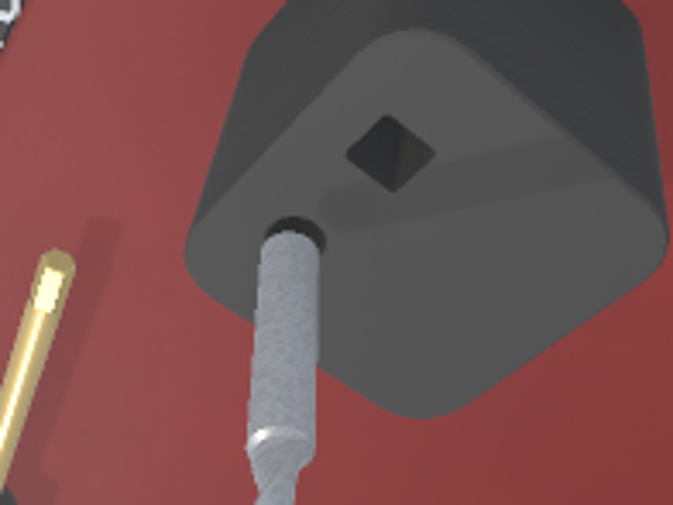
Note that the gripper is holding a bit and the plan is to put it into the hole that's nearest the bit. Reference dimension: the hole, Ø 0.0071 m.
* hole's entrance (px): [296, 242]
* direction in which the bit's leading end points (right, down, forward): [0.00, -0.72, 0.70]
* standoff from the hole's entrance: 6 mm
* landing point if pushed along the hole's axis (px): [296, 220]
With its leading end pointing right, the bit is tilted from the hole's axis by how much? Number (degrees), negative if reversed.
-6
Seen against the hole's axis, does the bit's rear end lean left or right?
right
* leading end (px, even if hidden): [290, 251]
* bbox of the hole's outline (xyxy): [267, 219, 326, 265]
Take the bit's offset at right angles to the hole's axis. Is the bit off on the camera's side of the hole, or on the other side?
the camera's side
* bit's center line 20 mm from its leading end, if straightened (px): [262, 375]
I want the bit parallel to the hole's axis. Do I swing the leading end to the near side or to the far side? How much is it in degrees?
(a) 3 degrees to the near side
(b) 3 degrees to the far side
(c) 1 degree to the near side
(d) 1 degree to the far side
a
